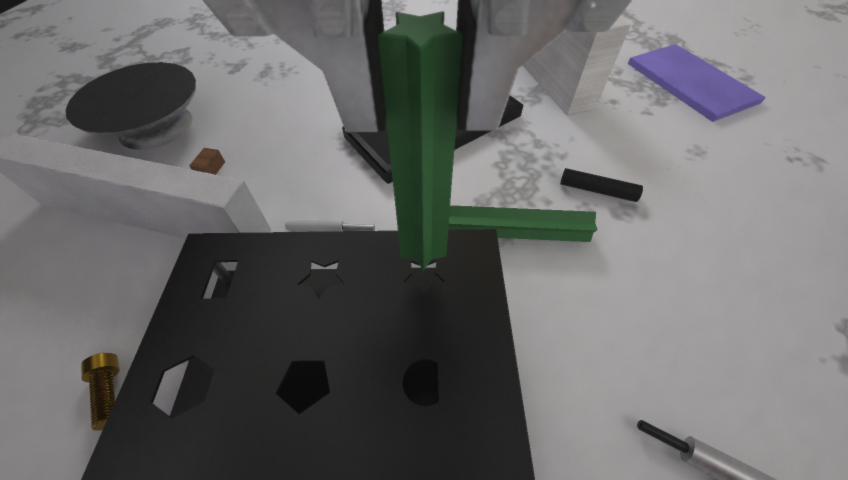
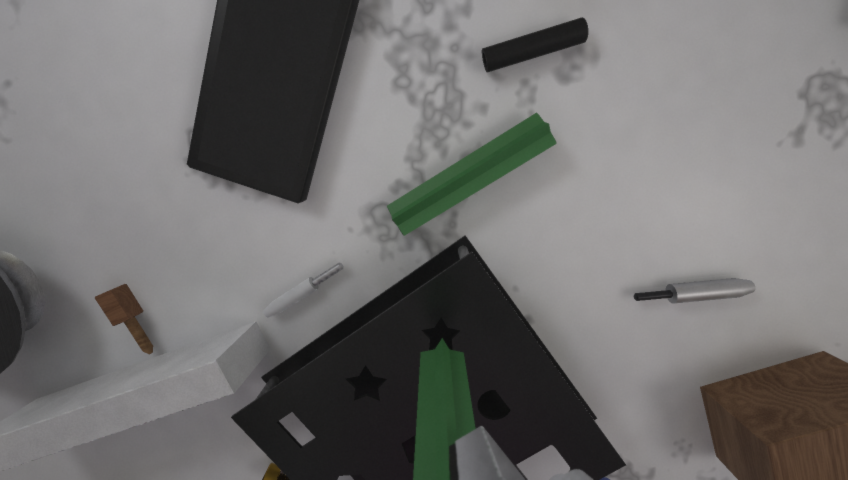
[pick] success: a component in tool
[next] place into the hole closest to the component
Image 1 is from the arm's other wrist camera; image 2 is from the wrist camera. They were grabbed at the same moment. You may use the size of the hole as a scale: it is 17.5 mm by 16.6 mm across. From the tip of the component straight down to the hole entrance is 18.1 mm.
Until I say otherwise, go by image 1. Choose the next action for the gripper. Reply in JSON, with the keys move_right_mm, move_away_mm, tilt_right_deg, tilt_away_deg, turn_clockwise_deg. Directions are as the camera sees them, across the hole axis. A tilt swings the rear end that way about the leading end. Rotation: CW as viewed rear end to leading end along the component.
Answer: {"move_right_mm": 0.0, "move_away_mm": 0.0, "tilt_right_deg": 0, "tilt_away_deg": 0, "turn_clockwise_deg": 0}
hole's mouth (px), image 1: (423, 275)
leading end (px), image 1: (423, 251)
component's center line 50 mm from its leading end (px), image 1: (421, 147)
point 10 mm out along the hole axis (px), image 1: (423, 262)
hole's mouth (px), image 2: (440, 336)
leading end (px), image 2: (442, 358)
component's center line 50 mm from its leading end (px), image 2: (446, 457)
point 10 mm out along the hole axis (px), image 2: (441, 347)
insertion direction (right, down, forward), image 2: [0.02, -0.23, 0.97]
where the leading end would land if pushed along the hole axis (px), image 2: (440, 336)
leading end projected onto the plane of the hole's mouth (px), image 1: (423, 275)
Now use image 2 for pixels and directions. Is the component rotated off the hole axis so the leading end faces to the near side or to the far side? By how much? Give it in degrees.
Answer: 0.0°
